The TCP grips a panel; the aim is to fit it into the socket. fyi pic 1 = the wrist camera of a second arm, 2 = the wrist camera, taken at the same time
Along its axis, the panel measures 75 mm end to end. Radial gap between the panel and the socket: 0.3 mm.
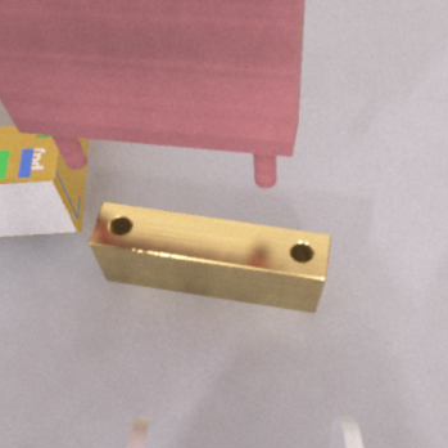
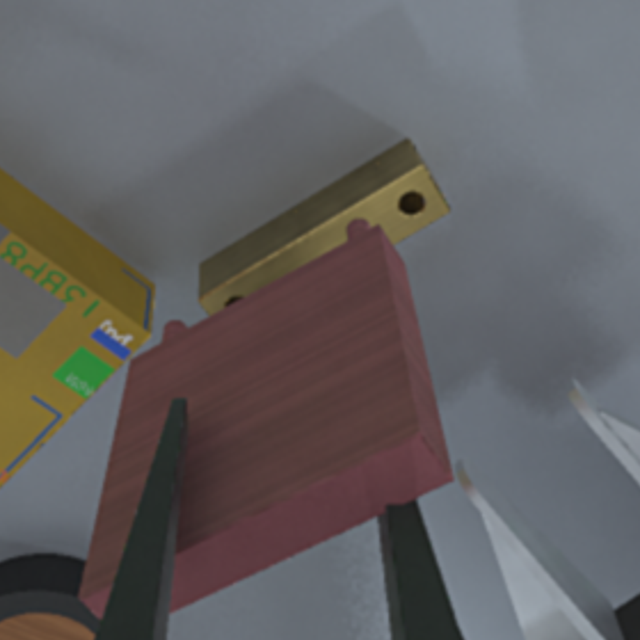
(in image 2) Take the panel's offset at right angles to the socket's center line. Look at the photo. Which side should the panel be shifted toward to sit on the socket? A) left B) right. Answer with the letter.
B

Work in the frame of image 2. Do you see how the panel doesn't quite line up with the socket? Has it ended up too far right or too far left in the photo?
It's ended up too far left.

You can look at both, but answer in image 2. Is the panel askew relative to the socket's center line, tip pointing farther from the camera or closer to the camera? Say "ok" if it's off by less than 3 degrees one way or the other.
ok

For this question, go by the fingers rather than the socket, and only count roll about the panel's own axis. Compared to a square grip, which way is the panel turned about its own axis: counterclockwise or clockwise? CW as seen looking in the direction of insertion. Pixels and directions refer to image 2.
Counterclockwise

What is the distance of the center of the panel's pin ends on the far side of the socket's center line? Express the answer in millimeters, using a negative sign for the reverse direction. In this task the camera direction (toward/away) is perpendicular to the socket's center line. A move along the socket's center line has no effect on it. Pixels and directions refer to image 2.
-3.2

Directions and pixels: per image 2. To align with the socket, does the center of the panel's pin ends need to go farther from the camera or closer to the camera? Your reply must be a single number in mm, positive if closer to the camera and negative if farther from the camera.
-3.2
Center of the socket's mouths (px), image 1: x=210, y=238
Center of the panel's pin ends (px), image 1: x=169, y=172
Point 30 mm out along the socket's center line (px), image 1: x=201, y=143
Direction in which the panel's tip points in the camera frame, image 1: [0.05, 0.47, 0.88]
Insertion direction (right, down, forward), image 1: [-0.01, 0.46, 0.89]
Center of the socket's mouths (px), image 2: x=323, y=256
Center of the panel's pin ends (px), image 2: x=264, y=279
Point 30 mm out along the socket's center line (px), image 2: x=338, y=326
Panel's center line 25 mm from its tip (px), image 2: x=263, y=346
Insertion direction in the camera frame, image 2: [-0.07, -0.43, 0.90]
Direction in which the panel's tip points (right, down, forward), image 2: [-0.01, -0.47, 0.88]
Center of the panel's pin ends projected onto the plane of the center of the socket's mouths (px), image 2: x=262, y=253
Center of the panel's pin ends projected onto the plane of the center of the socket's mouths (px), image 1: x=175, y=205
